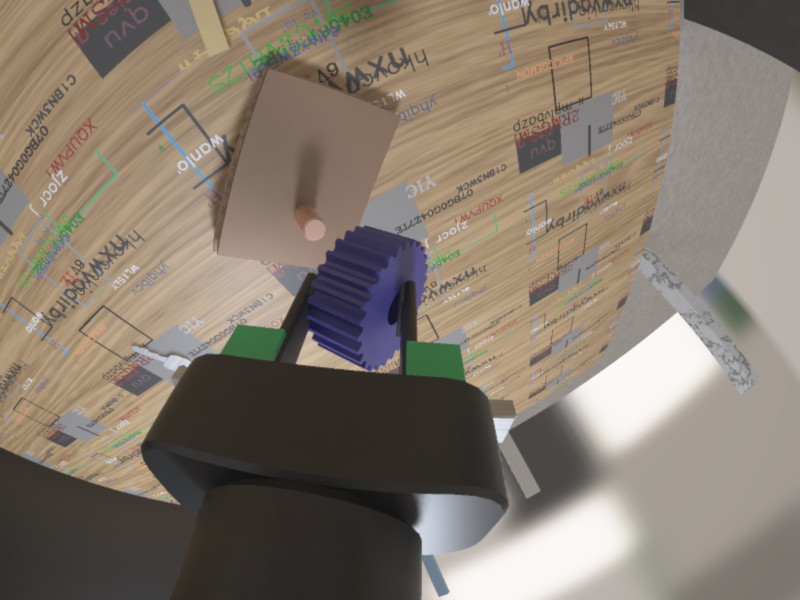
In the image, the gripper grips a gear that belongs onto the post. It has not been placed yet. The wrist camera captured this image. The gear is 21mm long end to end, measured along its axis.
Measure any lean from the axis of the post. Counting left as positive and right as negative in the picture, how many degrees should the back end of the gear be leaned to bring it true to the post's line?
34°

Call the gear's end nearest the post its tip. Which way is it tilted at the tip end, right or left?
left

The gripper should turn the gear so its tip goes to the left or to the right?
So the tip goes to the right.

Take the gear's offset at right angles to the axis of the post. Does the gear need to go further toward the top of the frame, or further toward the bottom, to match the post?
Further toward the top

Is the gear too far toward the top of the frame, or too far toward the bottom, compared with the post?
Too far toward the bottom

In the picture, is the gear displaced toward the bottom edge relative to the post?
Yes
